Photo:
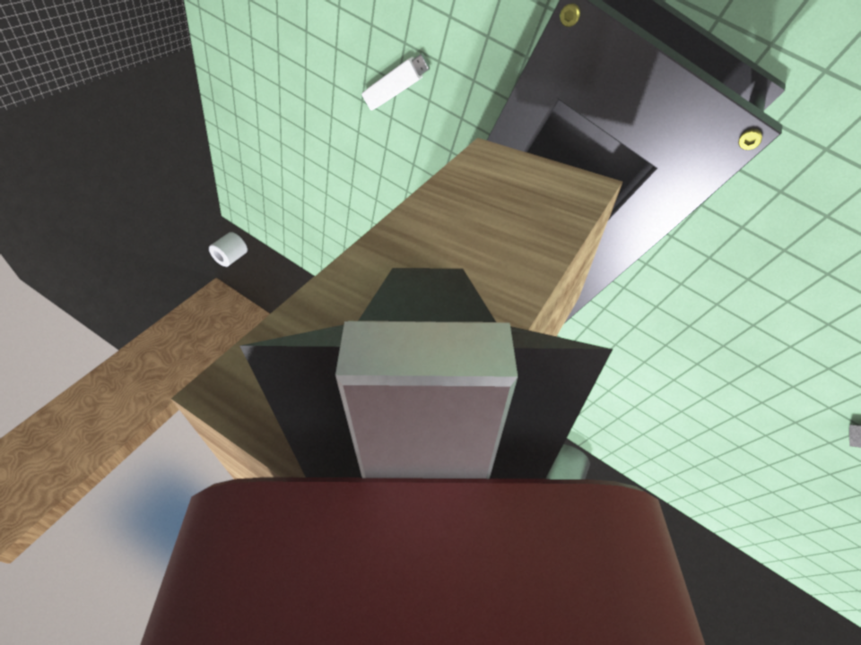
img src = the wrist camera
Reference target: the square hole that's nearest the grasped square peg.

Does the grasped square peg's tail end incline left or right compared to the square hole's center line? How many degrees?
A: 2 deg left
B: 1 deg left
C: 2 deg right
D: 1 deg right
A
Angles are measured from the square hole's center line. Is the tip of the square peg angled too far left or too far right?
Too far right
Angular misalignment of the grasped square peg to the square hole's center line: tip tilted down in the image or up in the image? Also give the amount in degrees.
1 deg up
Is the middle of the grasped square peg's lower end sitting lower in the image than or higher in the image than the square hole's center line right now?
higher
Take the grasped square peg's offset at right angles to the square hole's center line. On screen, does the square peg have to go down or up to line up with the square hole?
Down
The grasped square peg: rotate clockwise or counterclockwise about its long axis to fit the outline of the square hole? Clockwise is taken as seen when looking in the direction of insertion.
clockwise
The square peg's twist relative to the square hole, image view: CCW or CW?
CCW
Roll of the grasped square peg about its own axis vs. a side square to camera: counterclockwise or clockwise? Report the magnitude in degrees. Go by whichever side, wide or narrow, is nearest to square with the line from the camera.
22 deg counterclockwise
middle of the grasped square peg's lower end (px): [531, 222]
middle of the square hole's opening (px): [571, 179]
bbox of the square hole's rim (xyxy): [502, 99, 655, 244]
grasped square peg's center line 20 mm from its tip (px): [502, 258]
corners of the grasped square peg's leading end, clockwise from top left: [477, 137], [622, 181], [579, 296], [466, 251]
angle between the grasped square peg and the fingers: 32 deg
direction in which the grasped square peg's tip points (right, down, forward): [0.53, -0.63, 0.57]
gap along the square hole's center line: 5.32 cm
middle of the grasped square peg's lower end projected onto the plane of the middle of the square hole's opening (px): [582, 150]
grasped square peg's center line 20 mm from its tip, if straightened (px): [505, 258]
